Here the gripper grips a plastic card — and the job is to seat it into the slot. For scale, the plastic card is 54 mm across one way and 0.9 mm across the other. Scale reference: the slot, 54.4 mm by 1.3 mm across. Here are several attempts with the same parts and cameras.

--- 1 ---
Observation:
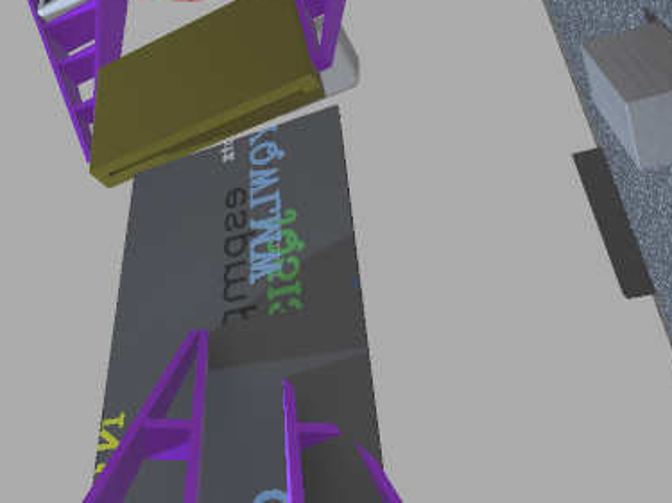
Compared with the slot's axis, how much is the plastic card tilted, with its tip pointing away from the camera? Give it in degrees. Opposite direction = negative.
-3

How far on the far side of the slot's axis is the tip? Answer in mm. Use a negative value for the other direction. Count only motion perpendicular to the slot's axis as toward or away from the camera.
-4.1

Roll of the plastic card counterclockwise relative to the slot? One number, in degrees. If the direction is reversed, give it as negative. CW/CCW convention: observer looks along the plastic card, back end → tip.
2

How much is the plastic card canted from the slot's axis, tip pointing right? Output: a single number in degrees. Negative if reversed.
6

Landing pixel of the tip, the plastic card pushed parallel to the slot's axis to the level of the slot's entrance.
[227, 122]

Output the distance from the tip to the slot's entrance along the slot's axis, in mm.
6.0

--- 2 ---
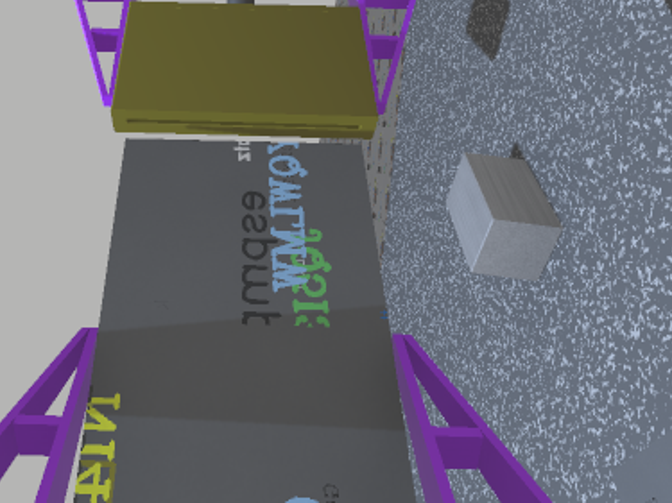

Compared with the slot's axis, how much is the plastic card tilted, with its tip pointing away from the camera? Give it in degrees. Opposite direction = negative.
0

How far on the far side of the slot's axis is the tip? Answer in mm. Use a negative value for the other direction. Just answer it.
0.0

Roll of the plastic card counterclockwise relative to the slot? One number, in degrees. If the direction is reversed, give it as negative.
0

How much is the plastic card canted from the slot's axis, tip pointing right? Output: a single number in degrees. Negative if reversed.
0

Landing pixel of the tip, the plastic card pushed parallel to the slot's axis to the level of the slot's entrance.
[243, 124]

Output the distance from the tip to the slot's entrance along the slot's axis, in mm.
5.0
